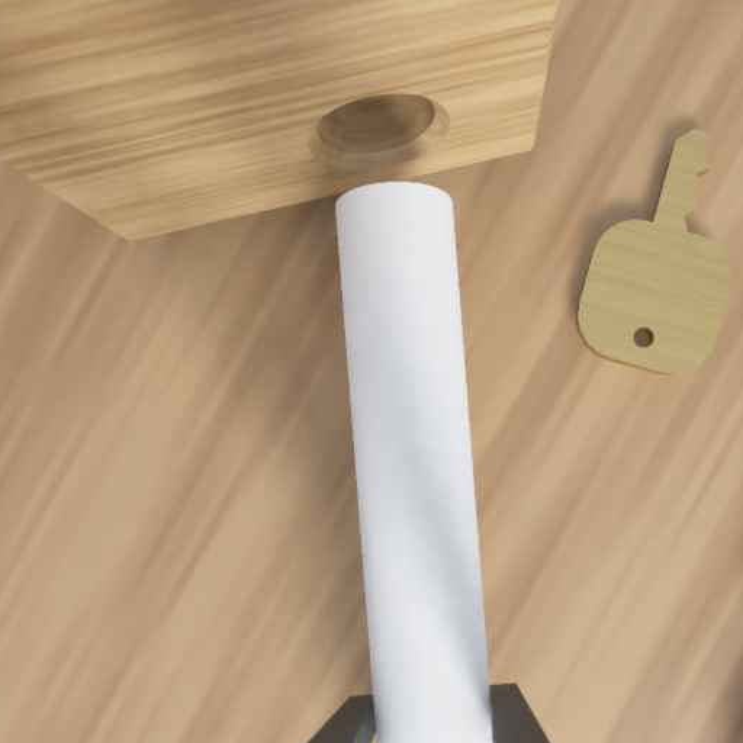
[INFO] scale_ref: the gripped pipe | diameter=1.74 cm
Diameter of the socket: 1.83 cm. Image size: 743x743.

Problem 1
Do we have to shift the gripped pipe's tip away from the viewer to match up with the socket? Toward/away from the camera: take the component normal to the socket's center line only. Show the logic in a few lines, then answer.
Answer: Leading end at [394, 206], socket at [379, 135]
Gap along the axis ≈ 11.8 mm
Pushed straight in, it lands at [376, 129]
Its miss has a component of 6.5 px toward the viewer
Scale that way ≈ 3.34 px/mm
Offset = 6.5 / 3.34 = 1.9 mm
Answer: Yes
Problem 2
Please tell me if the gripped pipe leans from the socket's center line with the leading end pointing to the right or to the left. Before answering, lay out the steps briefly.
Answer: Leading end at [394, 206]
50 mm back along its center line: [420, 537]
If it were straight, that would be at [469, 529]
The difference has a component of 49.7 px to the left
At about 6.64 px/mm, that's 49.7 / 6.64 = 7.5 mm
Its tail end leans asin(7.5 / 50) = 9° that way, so its leading end points to the right
Answer: Right
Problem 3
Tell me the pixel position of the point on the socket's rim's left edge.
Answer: [321, 147]
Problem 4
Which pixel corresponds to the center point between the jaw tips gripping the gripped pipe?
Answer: [434, 701]
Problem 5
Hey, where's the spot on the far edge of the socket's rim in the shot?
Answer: [385, 162]
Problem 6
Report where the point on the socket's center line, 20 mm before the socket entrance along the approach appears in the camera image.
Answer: [409, 262]
